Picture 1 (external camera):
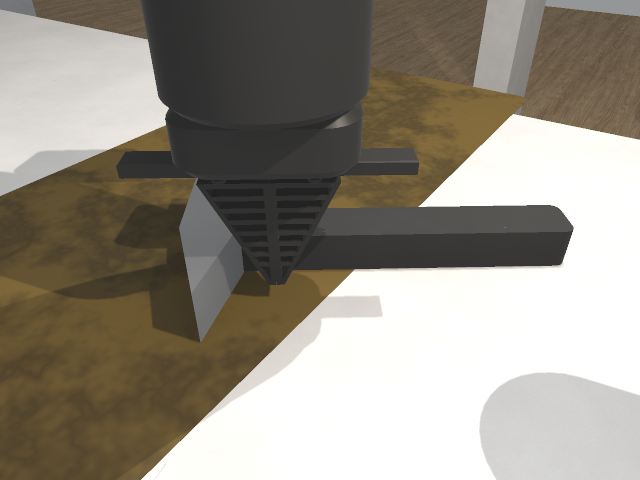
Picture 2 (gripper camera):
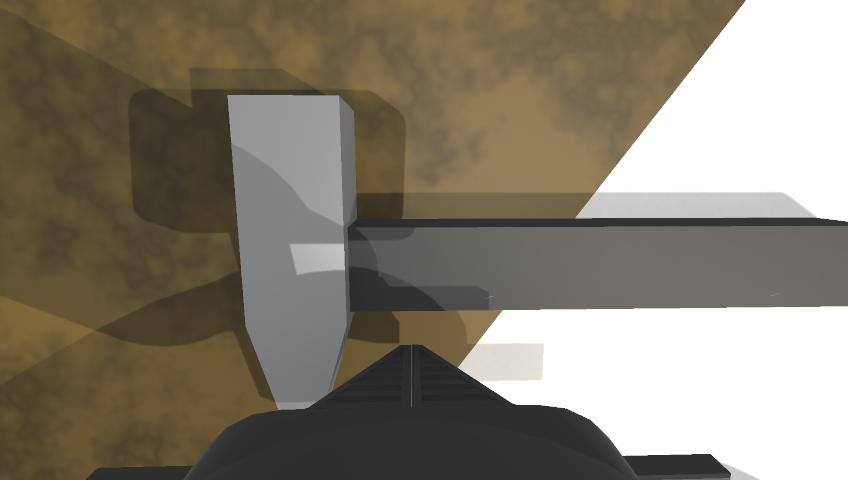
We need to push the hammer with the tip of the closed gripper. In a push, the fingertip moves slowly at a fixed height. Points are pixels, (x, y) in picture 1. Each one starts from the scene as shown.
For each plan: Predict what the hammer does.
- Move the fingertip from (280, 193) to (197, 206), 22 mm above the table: It slides, and turns counterclockwise by about 25° (seen from above).
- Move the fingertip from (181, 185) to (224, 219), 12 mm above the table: It slides, and turns clockwise by about 25° (seen from above).
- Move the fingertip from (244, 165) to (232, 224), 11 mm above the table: It slides along with almost no turn.
